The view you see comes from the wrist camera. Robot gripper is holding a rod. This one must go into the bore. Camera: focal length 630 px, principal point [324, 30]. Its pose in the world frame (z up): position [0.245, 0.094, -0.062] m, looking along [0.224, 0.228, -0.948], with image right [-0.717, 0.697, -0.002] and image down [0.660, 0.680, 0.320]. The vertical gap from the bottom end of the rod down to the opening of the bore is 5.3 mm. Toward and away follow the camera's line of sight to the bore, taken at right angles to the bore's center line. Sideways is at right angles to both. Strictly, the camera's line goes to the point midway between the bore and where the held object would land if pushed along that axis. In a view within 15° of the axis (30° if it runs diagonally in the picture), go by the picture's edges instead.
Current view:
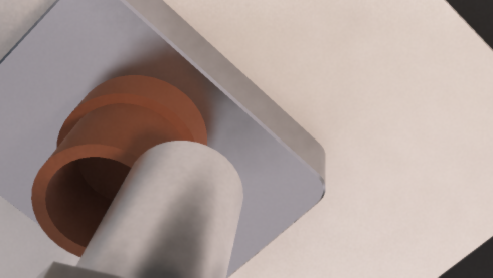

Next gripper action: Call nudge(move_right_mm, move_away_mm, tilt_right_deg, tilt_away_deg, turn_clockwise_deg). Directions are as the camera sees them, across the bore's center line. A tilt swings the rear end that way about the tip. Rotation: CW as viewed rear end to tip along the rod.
nudge(-11.3, 12.4, 0, 0, 0)
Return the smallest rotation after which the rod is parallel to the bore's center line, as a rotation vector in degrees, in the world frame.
[0, 0, 0]
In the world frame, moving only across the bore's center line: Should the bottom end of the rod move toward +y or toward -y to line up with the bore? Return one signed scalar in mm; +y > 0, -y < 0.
-6.7
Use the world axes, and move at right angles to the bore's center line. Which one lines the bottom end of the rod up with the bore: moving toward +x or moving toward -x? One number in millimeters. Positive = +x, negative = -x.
15.4
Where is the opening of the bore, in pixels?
[100, 205]
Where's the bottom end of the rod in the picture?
[185, 192]
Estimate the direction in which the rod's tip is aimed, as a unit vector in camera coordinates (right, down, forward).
[0.00, -0.32, 0.95]
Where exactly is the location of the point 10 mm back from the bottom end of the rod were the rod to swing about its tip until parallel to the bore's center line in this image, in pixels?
[170, 231]
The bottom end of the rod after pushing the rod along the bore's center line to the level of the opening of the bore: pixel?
[191, 174]
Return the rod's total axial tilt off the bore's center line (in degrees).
0
